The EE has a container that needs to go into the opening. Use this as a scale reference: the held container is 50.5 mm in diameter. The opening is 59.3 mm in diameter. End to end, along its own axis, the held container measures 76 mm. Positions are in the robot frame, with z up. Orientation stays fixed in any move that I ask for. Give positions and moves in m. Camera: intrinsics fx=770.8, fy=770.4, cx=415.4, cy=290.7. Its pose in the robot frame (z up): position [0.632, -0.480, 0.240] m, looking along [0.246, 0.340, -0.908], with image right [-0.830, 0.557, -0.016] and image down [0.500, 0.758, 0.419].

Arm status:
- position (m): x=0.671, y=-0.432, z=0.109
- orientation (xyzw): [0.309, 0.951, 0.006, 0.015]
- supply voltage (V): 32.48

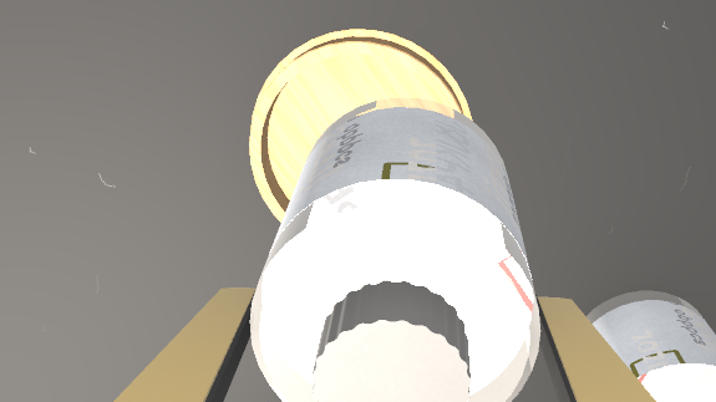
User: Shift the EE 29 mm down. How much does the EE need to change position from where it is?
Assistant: x=0.000, y=0.000, z=-0.029

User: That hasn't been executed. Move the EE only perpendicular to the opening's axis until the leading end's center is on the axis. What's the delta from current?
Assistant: x=0.014, y=-0.006, z=0.000
